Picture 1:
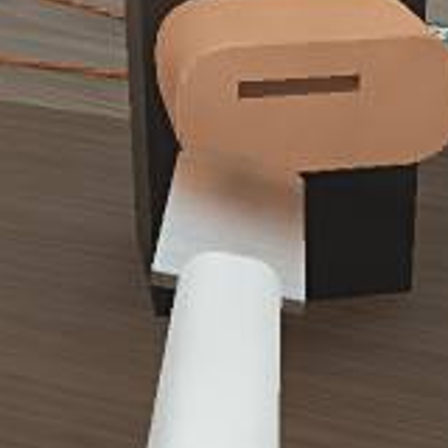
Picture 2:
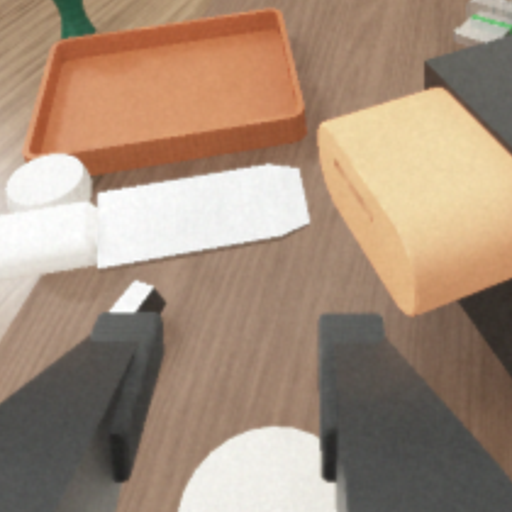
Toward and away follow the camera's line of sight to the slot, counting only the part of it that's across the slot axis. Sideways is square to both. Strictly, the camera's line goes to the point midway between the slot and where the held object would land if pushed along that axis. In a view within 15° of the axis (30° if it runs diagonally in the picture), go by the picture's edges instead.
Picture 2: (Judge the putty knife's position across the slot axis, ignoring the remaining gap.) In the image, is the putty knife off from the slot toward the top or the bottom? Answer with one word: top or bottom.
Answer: top
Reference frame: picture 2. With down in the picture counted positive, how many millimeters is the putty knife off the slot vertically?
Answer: -2.0 mm
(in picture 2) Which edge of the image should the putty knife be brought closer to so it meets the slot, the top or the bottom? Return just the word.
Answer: bottom
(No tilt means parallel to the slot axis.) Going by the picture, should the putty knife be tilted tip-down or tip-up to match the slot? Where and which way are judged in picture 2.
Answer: tip-up
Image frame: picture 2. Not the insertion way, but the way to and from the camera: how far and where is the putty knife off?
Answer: 16.2 mm too far from the camera
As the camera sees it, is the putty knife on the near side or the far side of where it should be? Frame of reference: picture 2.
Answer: the far side
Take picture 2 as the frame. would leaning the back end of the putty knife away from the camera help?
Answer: no
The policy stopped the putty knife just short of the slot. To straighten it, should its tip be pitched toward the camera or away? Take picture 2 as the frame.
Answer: Its tip should be pitched away from the camera.
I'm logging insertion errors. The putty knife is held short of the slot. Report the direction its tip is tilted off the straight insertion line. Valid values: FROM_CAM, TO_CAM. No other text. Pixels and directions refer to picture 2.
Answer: TO_CAM
